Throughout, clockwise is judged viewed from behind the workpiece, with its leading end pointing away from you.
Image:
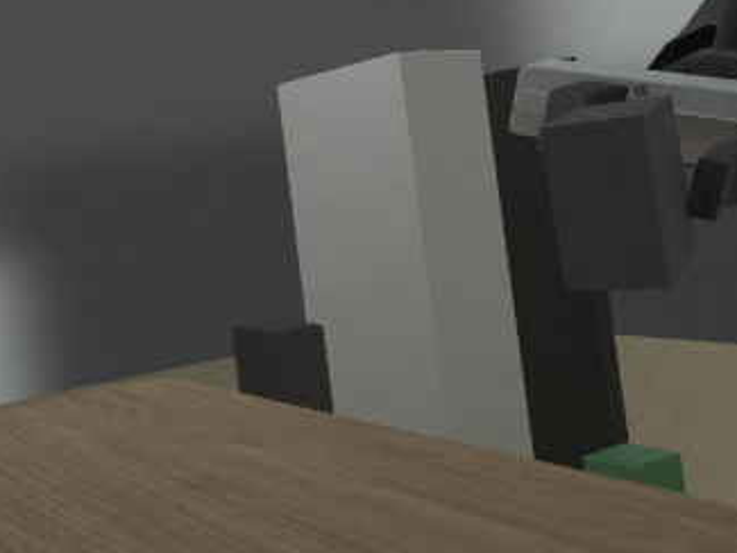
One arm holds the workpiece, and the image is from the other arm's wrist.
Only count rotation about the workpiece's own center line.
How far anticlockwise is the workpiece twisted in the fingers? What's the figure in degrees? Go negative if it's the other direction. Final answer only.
-19
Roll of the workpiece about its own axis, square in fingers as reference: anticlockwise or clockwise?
Clockwise
